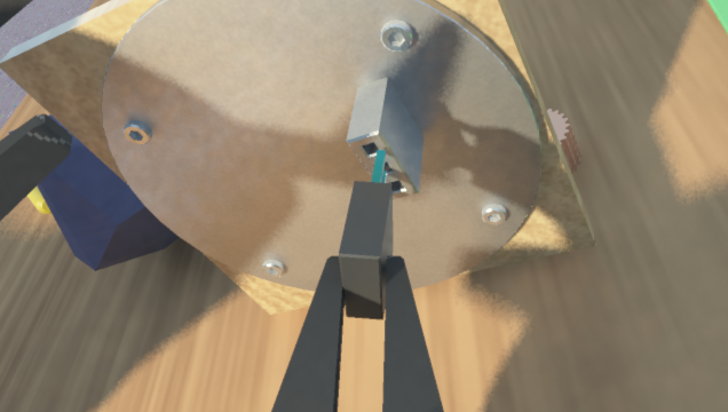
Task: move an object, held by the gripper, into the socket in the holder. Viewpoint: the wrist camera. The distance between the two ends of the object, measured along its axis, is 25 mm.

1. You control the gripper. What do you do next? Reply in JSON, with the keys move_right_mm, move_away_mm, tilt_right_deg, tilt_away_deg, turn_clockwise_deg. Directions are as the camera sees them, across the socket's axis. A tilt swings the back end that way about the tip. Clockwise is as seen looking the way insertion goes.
{"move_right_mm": 0.1, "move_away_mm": 0.1, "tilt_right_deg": 1, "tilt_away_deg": 1, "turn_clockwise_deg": -25}
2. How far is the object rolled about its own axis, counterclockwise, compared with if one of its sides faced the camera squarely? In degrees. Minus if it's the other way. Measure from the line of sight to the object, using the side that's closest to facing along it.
+9
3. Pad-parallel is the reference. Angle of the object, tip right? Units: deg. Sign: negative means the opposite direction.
+5
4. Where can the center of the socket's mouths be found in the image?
(383, 169)
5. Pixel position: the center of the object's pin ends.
(382, 174)
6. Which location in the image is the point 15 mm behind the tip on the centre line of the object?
(371, 237)
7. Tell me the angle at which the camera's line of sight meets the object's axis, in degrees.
45
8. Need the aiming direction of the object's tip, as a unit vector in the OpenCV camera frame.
[0.09, -0.70, 0.71]
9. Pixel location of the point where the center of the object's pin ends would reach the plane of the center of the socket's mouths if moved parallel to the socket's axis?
(383, 168)
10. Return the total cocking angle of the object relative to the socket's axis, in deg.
1
